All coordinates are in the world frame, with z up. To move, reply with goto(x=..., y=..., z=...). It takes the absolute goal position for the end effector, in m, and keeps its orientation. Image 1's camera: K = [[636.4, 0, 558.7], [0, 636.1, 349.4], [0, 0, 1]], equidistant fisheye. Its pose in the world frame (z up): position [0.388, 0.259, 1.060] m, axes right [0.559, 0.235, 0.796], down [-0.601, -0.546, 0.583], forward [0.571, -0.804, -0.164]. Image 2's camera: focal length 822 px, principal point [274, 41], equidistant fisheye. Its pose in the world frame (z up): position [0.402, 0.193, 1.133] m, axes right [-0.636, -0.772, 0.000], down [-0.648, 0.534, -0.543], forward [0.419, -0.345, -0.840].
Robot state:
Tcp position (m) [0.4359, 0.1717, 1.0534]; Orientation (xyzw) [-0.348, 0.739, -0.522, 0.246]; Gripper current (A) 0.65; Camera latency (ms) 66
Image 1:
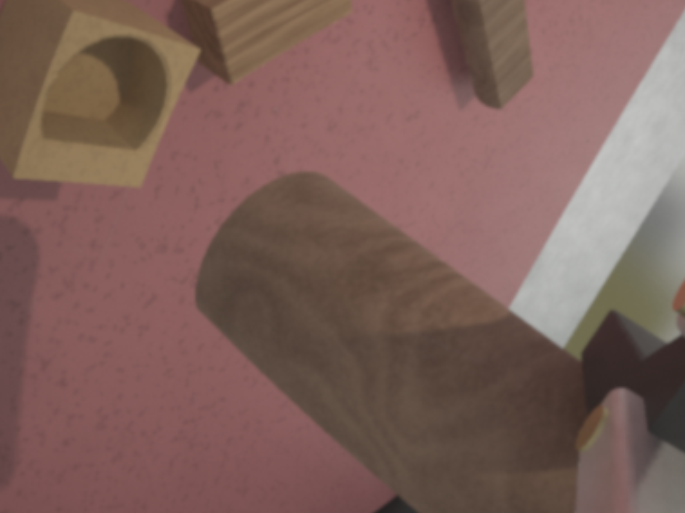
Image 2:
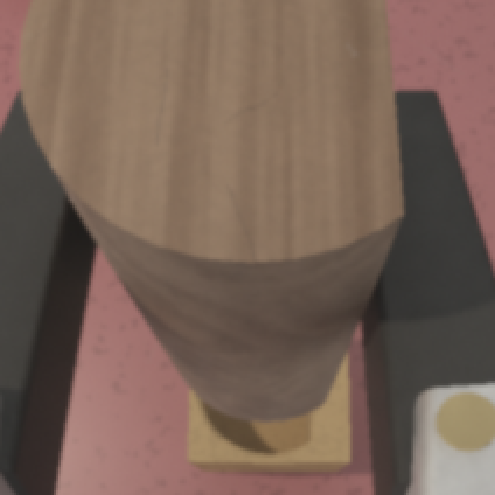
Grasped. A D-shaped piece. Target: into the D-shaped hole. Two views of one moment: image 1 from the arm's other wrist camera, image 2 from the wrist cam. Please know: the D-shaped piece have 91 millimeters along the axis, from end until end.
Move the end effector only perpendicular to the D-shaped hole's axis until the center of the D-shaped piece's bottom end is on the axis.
goto(x=0.4358, y=0.1716, z=1.0534)
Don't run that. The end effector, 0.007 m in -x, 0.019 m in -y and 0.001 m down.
goto(x=0.4289, y=0.1527, z=1.0524)
